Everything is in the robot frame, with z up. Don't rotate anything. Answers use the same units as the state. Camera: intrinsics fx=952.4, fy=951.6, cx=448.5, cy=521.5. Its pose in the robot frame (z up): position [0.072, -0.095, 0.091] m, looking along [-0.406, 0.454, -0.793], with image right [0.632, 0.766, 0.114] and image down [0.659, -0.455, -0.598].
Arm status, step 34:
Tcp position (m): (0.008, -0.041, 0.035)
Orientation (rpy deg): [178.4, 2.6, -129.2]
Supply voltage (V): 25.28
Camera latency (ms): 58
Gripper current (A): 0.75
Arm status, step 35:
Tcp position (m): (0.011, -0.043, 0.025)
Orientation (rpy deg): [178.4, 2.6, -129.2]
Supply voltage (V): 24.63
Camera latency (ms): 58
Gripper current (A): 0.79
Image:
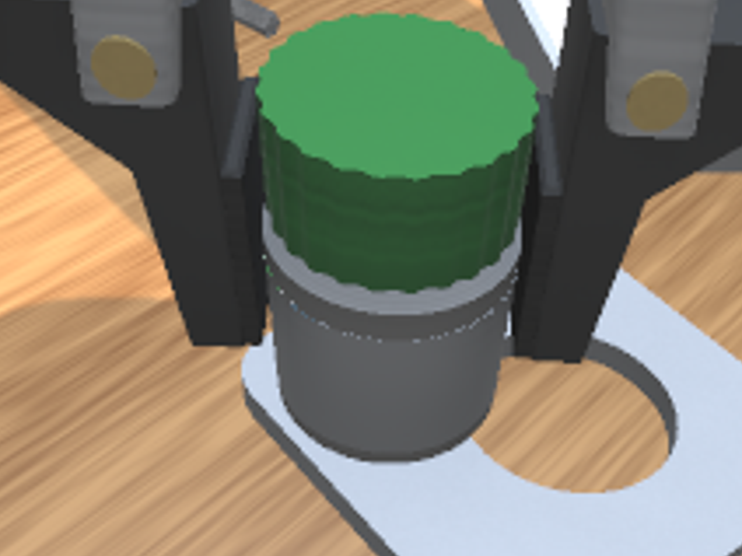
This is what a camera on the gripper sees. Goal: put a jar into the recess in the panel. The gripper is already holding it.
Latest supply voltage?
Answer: 24.63 V

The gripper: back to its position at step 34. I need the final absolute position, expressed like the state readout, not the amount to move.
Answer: (0.008, -0.041, 0.035)

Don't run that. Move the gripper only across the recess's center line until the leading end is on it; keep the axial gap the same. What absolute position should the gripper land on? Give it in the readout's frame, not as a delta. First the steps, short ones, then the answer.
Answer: Now at (0.011, -0.043, 0.025)
Move by (0.013, 0.018, 0.000)
x: 0.011 + 0.013 = 0.024
y: -0.043 + 0.018 = -0.025
z: 0.025 + 0.000 = 0.025
Answer: (0.024, -0.025, 0.025)
